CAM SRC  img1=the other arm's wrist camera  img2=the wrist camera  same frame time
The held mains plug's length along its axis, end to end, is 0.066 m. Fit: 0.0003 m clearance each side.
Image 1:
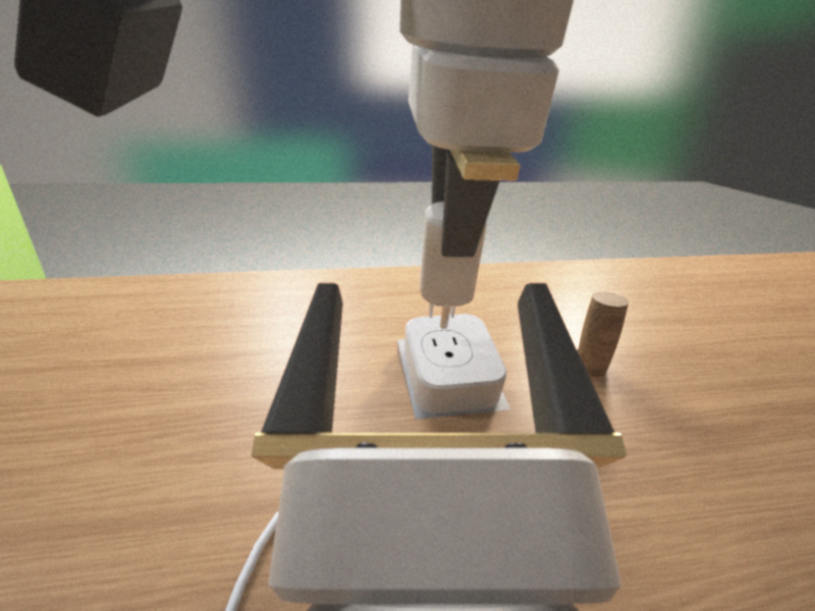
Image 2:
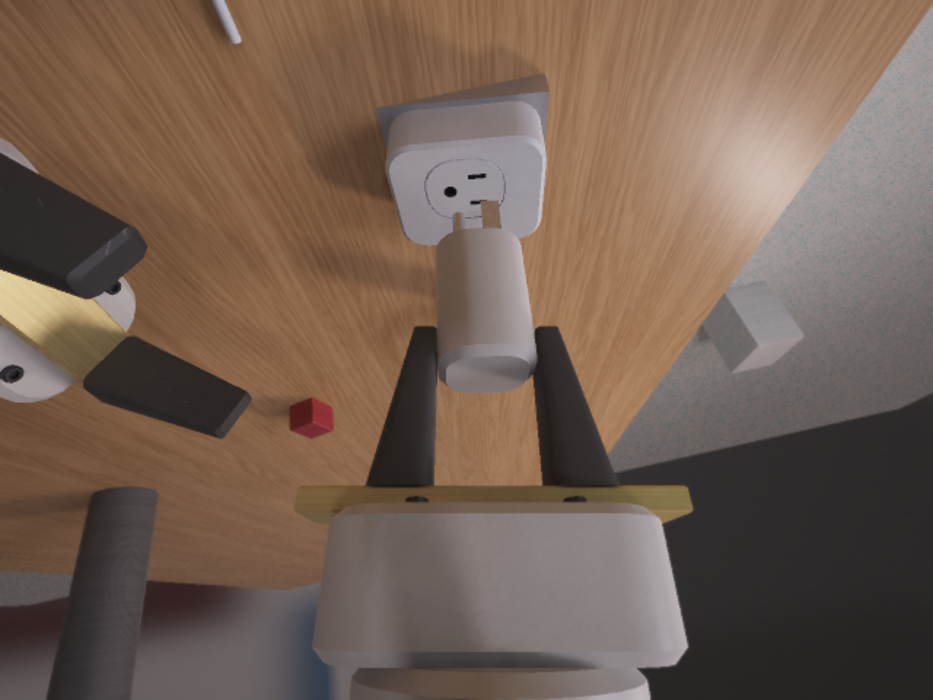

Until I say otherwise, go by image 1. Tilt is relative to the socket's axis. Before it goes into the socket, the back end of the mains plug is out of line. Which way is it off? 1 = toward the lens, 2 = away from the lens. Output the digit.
2
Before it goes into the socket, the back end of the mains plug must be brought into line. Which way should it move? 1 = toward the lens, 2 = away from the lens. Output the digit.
1
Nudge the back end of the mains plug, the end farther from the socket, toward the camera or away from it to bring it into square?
Toward the camera
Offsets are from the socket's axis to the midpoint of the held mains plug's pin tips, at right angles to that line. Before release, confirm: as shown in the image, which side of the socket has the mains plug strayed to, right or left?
Left
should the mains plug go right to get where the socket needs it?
yes
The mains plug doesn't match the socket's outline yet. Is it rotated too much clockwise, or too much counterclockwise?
It's rotated too much clockwise.
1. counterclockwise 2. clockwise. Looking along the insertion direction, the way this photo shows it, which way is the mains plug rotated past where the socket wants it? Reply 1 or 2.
2
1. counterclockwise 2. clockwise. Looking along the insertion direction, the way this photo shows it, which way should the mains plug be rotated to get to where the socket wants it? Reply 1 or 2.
1
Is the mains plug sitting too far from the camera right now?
Yes
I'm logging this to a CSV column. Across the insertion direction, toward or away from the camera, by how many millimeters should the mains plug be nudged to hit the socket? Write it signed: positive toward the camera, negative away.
1.9
